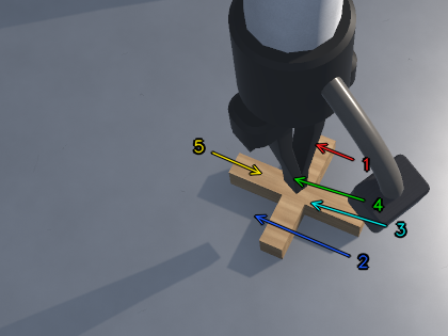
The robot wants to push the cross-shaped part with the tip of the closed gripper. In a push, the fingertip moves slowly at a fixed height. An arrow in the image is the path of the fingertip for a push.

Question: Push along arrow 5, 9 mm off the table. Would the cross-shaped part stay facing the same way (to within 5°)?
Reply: Yes
